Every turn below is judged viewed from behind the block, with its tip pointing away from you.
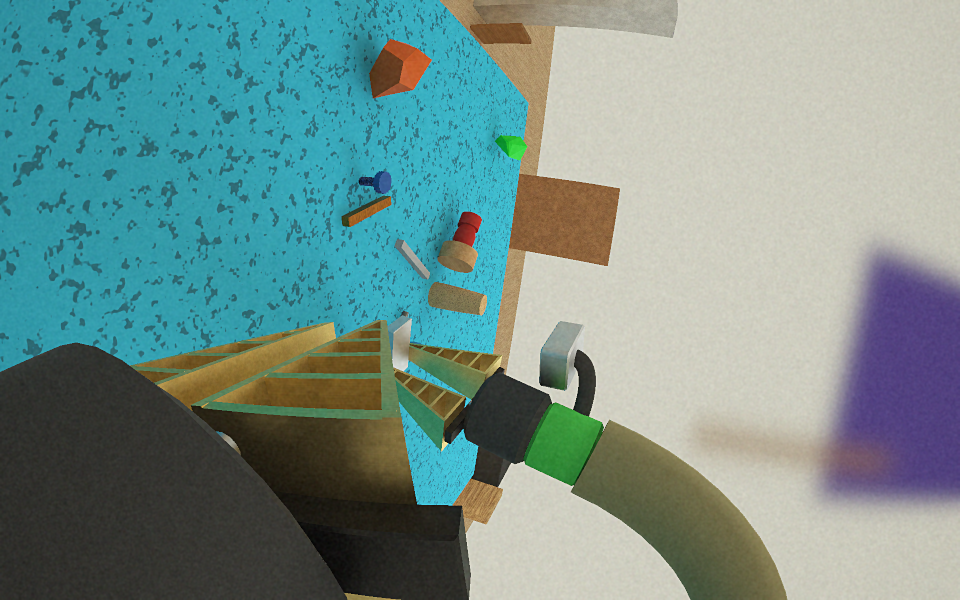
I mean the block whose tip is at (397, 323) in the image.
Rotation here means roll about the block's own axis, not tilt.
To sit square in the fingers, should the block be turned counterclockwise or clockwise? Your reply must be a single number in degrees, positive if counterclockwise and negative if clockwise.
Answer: 7
